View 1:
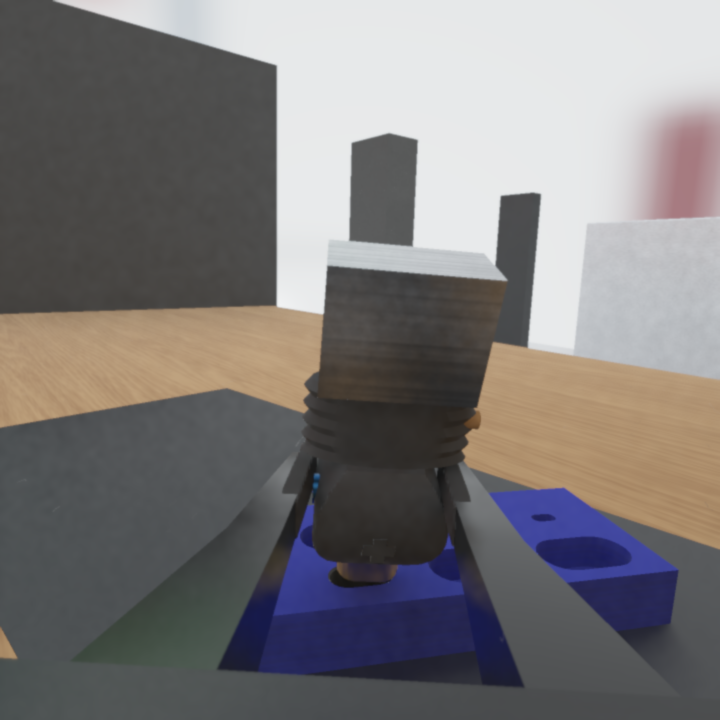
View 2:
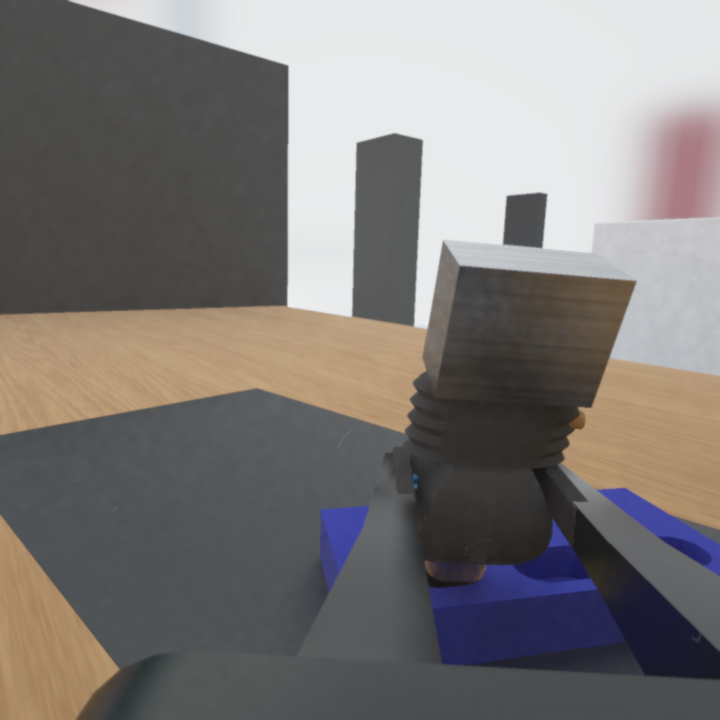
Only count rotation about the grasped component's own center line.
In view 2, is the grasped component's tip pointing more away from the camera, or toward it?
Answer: Away
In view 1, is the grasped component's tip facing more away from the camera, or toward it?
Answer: Away
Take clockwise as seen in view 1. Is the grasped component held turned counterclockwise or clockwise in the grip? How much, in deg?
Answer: Counterclockwise, 5°
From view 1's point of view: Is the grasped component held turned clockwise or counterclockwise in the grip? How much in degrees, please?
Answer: Counterclockwise, 5°
